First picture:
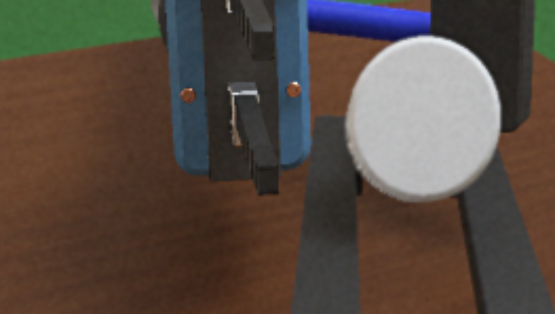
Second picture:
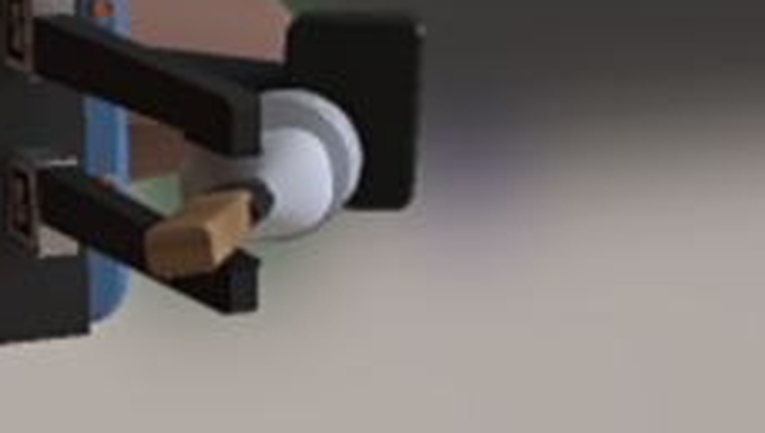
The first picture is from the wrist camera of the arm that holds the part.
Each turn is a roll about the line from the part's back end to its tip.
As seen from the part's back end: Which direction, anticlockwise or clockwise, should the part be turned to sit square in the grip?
anticlockwise
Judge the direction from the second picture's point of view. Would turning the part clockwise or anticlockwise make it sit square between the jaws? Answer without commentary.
clockwise
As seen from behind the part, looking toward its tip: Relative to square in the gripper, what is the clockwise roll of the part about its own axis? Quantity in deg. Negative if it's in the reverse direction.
10
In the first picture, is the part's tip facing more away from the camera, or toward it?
away
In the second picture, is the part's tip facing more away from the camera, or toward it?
toward
